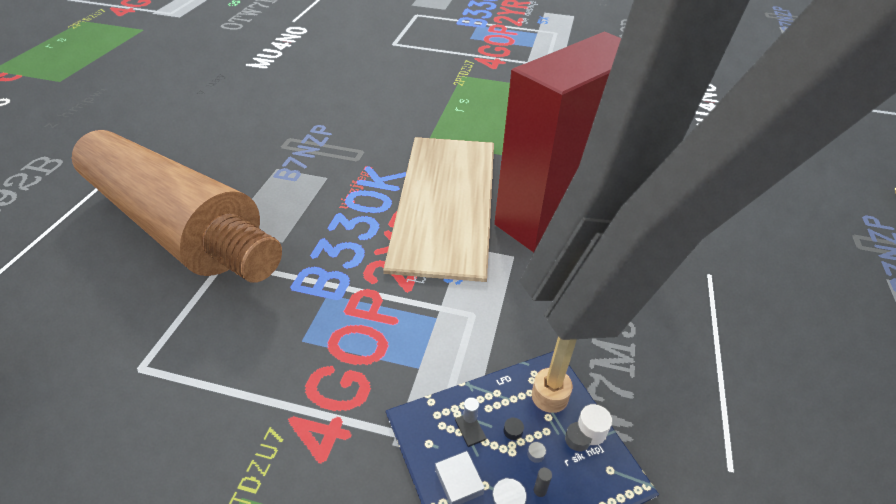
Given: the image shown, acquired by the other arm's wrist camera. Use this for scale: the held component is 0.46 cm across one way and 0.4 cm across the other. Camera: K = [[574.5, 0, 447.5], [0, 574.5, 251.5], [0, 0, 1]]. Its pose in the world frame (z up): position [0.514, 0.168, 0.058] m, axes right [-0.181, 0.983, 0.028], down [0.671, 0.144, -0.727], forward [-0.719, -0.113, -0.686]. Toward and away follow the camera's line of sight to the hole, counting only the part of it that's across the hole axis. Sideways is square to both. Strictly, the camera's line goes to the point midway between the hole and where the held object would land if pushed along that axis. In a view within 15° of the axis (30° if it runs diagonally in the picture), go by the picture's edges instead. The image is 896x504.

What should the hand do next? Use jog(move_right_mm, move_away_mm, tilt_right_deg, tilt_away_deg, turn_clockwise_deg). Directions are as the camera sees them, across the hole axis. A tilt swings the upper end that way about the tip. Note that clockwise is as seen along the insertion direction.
jog(-0.1, -0.1, -1, 0, 0)
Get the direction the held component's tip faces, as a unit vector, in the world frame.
[-0.01, -0.02, -1.00]
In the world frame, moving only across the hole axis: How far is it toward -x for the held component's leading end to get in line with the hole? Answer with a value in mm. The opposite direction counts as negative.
0.0
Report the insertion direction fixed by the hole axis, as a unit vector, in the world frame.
[0.00, 0.00, -1.00]
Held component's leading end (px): (554, 382)
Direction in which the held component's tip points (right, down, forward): [-0.04, 0.72, 0.69]
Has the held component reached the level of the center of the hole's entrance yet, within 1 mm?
Yes
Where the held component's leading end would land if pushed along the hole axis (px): (553, 382)
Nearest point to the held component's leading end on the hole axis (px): (553, 382)
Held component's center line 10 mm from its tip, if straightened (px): (560, 360)
